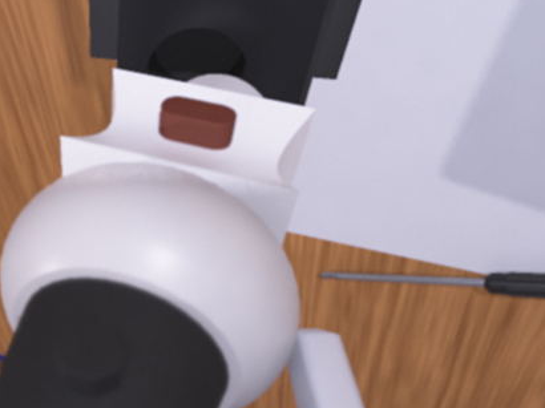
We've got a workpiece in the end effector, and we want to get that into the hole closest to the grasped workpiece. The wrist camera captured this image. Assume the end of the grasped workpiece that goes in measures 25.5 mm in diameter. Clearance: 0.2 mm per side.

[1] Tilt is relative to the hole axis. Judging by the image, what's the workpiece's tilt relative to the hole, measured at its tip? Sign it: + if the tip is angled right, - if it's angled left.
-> 12.5°
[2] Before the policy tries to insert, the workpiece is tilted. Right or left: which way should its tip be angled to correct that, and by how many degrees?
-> Left, 12.5 degrees
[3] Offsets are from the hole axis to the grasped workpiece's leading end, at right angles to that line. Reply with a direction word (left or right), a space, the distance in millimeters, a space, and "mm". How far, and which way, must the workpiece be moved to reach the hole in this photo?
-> left 5.8 mm
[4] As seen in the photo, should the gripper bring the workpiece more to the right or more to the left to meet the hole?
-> It should bring it more to the left.
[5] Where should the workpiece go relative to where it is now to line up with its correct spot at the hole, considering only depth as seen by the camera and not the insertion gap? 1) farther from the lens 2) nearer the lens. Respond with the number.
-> 2
